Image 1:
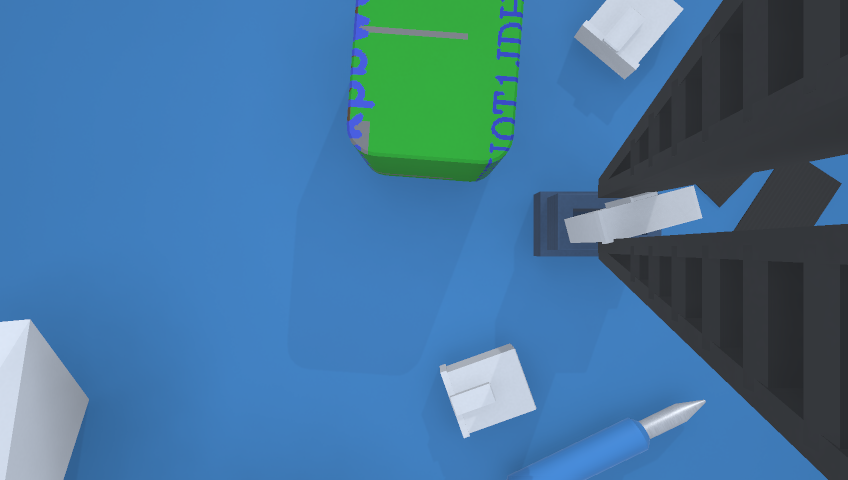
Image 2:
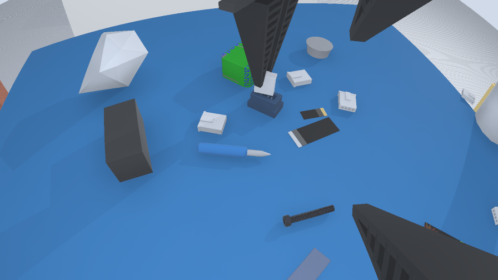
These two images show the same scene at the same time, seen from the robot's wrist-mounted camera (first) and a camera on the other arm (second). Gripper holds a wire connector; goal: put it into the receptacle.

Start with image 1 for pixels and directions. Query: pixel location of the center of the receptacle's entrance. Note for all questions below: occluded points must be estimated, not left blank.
x=610, y=221

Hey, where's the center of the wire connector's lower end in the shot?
x=601, y=221

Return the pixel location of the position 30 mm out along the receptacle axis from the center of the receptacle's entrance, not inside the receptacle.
x=676, y=212

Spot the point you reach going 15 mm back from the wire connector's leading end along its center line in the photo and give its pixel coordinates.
x=629, y=217

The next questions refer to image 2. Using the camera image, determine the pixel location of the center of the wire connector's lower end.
x=264, y=91

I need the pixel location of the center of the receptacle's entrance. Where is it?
x=266, y=94

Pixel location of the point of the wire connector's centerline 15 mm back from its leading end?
x=265, y=80

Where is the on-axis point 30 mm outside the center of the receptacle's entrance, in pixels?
x=269, y=70

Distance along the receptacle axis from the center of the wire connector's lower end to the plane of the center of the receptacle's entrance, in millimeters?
1.5 mm

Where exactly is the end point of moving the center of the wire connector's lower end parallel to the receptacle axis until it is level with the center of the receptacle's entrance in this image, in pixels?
x=263, y=93

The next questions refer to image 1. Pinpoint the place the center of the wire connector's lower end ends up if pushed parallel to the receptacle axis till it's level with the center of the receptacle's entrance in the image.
x=599, y=222

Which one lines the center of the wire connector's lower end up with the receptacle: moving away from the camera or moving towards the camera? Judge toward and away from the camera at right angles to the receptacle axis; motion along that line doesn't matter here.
Away

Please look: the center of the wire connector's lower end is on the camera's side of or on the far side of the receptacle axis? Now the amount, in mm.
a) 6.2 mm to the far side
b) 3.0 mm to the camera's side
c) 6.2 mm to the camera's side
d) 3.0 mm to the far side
b

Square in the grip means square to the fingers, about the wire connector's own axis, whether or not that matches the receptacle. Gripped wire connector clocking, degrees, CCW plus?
+15°

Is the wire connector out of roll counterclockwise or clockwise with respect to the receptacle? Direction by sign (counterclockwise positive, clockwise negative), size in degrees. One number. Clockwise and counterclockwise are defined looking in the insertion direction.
15

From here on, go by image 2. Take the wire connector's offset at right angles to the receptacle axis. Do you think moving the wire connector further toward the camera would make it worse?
No
